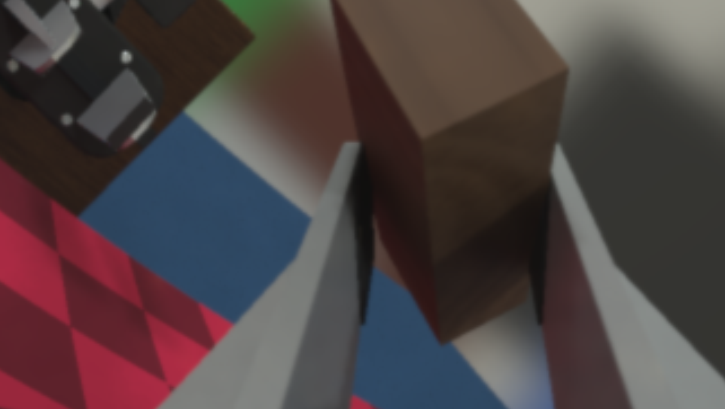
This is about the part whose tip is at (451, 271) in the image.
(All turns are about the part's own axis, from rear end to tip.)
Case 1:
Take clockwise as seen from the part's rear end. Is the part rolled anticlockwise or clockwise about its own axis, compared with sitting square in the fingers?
anticlockwise
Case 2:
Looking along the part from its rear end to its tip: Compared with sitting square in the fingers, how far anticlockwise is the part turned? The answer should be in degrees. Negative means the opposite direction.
29
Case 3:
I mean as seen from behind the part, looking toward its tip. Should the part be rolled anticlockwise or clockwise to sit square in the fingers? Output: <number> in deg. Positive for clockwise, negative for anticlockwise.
29
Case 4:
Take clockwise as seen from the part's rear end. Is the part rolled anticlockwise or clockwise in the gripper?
anticlockwise
